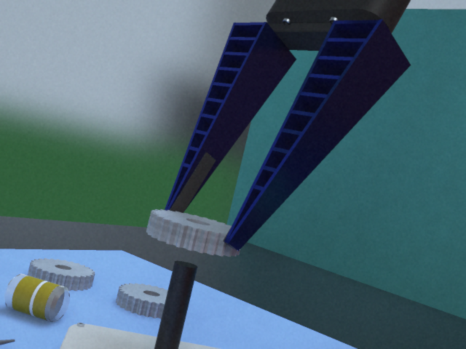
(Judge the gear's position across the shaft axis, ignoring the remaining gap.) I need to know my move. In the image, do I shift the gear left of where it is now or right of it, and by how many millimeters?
Left of it, 1 mm
